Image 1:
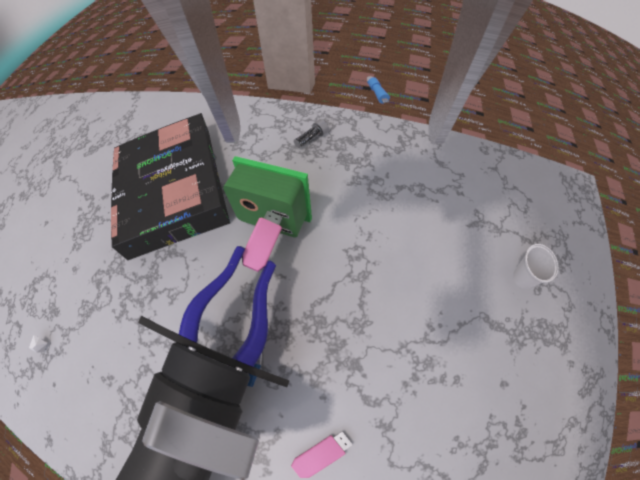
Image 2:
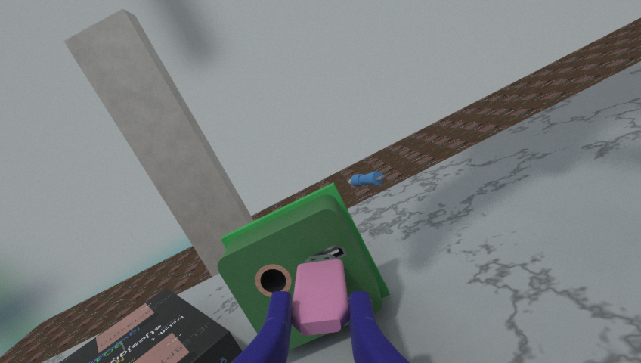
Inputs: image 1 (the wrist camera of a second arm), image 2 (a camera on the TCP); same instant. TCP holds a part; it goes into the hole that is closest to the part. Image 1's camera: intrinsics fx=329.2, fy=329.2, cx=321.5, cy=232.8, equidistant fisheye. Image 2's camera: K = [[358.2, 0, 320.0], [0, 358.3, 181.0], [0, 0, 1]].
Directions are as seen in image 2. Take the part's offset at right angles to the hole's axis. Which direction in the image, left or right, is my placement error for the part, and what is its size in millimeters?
Left, 3.6 mm
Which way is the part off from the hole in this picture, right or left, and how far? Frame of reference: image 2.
Left, 3.6 mm
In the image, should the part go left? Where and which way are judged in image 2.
No
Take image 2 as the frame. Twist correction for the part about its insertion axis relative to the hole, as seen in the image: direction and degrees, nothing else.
counterclockwise 19°
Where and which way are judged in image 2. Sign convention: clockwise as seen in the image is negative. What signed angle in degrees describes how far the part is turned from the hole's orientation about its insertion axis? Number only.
-19
